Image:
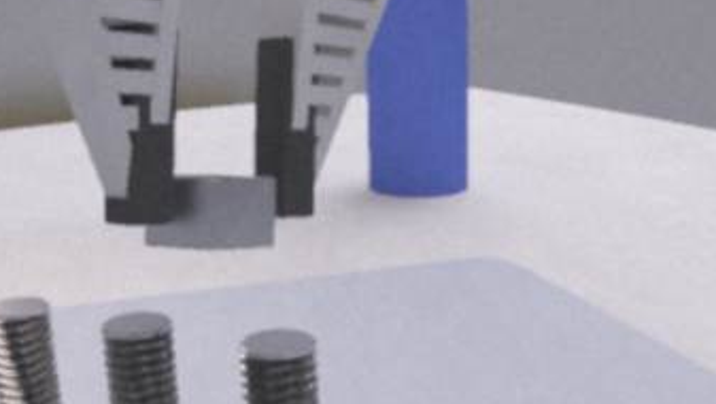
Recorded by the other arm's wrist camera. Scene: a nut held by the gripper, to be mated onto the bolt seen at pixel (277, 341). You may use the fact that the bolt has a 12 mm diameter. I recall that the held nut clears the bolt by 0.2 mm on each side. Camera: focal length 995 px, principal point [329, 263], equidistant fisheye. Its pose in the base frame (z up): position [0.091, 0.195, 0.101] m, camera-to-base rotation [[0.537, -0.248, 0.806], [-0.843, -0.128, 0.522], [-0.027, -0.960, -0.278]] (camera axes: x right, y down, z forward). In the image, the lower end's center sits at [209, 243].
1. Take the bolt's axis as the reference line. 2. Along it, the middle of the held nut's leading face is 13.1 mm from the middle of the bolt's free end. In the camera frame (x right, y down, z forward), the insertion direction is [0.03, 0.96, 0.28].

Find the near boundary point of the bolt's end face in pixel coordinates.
[280, 355]

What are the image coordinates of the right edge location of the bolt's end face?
[316, 338]

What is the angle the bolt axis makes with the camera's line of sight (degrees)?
70

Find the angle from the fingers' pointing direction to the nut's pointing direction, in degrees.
0

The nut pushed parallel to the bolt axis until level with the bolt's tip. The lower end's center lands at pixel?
[214, 323]

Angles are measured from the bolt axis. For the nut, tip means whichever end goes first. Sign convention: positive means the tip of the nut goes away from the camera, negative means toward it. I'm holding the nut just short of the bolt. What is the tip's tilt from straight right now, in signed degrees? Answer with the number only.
-9

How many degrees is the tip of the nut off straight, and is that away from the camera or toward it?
9°, toward the camera

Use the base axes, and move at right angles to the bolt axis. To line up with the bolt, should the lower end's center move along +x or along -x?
-x

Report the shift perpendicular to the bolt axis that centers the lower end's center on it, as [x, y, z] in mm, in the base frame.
[-1.5, -13.4, 0.0]

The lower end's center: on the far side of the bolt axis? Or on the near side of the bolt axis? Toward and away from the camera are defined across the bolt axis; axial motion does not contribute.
far side

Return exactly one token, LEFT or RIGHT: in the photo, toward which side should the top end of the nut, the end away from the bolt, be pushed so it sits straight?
LEFT

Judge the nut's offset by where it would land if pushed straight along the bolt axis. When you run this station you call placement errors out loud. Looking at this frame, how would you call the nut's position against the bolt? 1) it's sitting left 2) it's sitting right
1

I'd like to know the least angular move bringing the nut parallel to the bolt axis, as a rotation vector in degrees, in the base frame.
[2, -10, 0]
